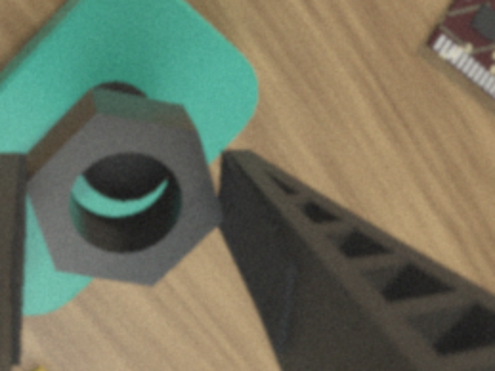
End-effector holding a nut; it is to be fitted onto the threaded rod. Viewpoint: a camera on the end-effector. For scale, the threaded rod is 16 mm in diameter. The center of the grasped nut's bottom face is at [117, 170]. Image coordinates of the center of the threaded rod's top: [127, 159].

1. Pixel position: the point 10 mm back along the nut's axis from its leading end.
[123, 194]
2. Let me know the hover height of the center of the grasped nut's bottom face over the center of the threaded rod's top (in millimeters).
2.3
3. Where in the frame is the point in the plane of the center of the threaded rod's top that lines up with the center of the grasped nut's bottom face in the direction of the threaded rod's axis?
[116, 165]
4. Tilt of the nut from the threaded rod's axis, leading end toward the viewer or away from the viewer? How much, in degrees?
3 degrees toward
